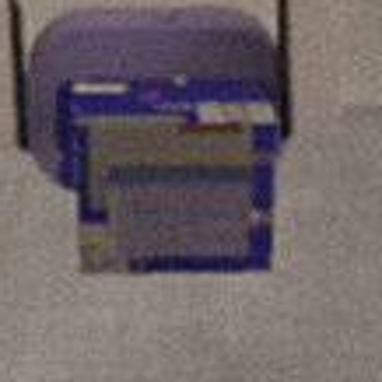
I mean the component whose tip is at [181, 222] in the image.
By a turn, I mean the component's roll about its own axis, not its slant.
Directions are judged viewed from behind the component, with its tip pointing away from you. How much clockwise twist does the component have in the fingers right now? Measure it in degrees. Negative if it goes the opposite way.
-3
